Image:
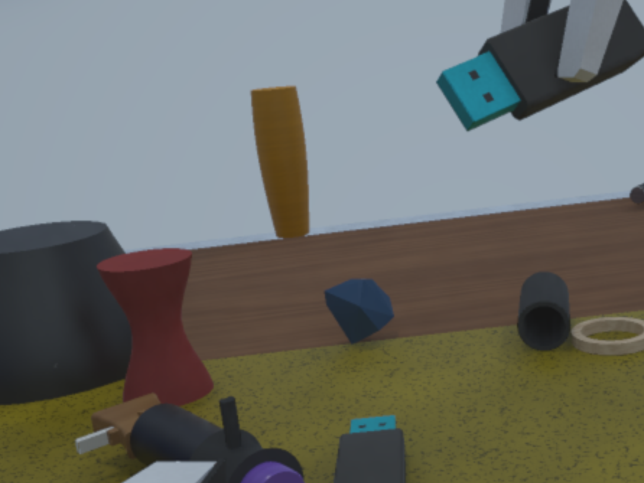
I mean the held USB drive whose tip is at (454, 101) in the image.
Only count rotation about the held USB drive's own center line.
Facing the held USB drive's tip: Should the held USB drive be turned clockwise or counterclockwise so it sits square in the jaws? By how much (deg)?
Clockwise, 32 degrees

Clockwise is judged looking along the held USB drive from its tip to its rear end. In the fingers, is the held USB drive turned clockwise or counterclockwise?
Counterclockwise

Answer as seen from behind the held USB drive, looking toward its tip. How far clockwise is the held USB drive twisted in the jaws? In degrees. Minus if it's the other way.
32
